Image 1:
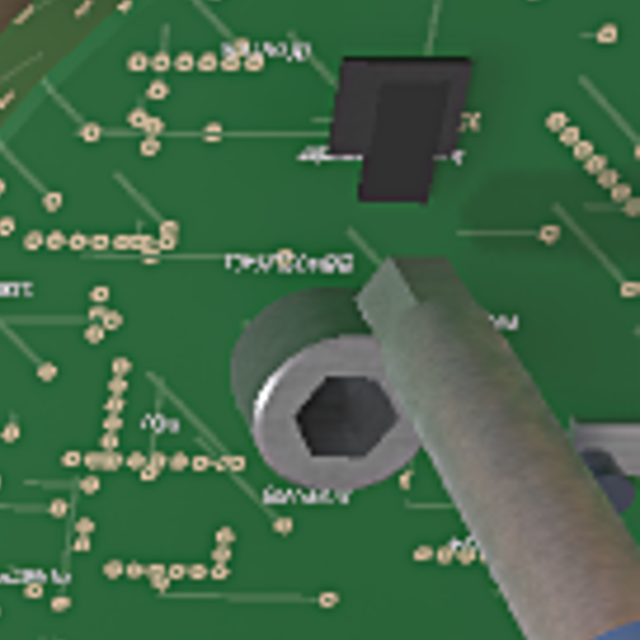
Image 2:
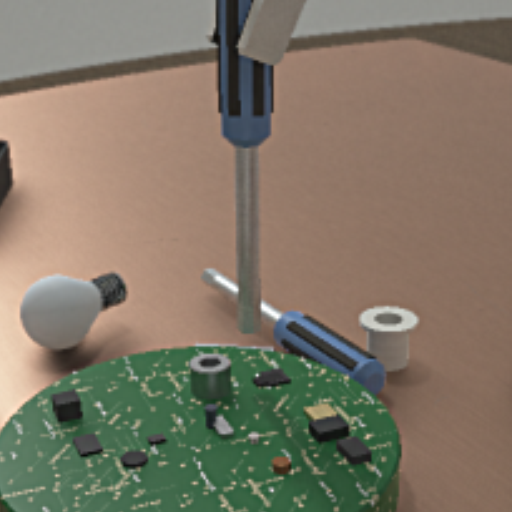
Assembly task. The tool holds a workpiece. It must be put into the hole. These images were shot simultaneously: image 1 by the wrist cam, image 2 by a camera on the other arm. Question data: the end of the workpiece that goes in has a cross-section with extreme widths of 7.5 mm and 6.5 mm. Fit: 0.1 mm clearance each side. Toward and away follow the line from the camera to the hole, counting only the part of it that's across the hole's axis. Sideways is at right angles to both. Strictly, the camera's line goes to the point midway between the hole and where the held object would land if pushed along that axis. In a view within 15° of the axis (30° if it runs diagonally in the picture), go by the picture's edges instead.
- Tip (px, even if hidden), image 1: (409, 296)
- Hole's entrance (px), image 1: (346, 417)
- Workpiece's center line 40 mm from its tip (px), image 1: (551, 539)
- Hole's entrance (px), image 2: (209, 362)
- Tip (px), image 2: (249, 330)
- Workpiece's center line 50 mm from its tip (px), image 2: (247, 179)
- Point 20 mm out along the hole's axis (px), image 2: (207, 305)
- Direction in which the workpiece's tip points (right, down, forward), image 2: [0.02, 0.89, 0.46]
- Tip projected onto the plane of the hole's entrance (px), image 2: (249, 354)
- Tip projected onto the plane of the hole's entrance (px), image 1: (381, 250)

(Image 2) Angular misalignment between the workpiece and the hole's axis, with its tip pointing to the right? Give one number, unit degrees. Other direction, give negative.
-1

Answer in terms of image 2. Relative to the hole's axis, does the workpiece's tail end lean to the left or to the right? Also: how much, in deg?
Right, 1°

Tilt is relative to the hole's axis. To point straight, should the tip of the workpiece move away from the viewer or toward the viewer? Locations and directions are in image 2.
away

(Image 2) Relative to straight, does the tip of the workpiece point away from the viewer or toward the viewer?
toward

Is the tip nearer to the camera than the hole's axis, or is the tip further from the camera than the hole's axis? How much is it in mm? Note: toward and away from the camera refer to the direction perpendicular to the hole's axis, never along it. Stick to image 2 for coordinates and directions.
Further, 4.5 mm

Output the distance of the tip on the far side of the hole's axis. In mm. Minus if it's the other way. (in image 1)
-11.2
